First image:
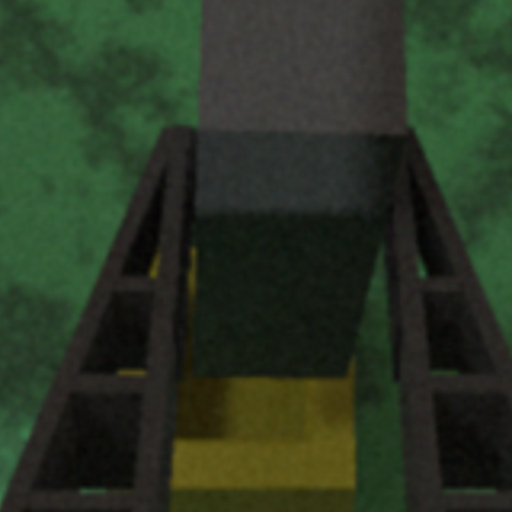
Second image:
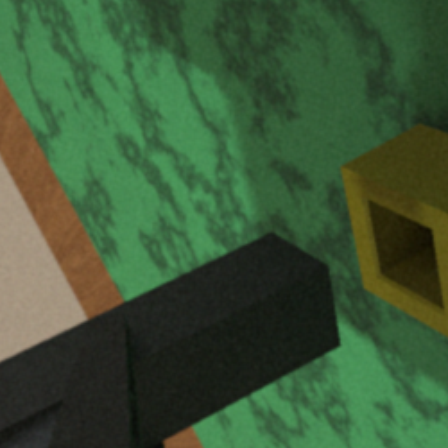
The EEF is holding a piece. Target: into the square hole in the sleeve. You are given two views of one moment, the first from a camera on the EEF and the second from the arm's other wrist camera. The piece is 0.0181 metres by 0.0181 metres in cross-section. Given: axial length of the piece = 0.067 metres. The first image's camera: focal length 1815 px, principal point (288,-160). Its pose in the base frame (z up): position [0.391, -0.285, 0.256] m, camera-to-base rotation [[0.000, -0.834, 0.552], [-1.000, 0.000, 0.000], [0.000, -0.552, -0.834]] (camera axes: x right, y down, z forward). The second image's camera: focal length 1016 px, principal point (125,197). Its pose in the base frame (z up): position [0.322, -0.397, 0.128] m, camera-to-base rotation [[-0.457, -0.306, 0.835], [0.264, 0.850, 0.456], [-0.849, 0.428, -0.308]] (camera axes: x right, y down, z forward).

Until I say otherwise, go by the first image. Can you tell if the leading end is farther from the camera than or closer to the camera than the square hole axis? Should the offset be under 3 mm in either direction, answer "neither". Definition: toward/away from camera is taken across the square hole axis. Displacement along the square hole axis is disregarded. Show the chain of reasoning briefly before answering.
The first image: leading end at (269,302), square hole at (232,363)
The second image: leading end at (305,287), square hole at (402,255)
Let g be the gap along the axis, d the offset away from the first image's camera, and s the offset to the right in the first image
s ≈ 5.0 mm
In the first image it looks 6.5 mm out along the axis: 0.3 g + 0.95 d - 0.03 s = 6.5
In the second image it looks 18.8 mm out along the axis: 0.87 g + 0.4 d - 0.29 s = 18.8
Solving: g = 23.5 mm, d = -0.4 mm
=> neither
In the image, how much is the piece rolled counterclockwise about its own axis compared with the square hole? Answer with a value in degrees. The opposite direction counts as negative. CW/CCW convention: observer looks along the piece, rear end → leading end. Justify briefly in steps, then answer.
Across its leading end, its midline runs from (193,301) to (345,304)
Matched to the square hole, that would run from (193,301) to (345,304)
So it's rolled about 0°
=> 0
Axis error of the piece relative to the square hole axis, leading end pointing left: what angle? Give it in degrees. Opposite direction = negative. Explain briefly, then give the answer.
Leading end at (269,302)
50 mm back along its center line: (292,122)
If it were straight, that would be at (265,126)
The difference has a component of 27.4 px right
At about 10.36 px/mm, that's 27.4 / 10.36 = 2.6 mm
Its rear end leans asin(2.6 / 50) = 3° that way, so its leading end points left
=> 3
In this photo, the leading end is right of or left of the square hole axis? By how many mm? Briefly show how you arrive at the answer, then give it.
Leading end at (269,302), square hole at (232,363)
Gap along the axis ≈ 23.5 mm
Pushed straight in, it lands at (271,364)
Its miss has a component of 38.8 px right
Scale that way ≈ 7.69 px/mm
Offset = 38.8 / 7.69 = 5.0 mm
=> right, 5.0 mm
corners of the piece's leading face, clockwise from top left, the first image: (195,229), (343,232), (346,379), (191,377)
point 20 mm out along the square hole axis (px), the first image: (227,312)
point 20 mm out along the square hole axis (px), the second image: (324,300)
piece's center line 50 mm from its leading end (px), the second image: (77,403)
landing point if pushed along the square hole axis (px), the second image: (399,234)
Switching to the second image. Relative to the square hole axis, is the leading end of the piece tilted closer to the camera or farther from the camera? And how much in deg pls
farther, 1 degree
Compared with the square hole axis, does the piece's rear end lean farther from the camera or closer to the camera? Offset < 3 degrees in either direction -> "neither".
neither
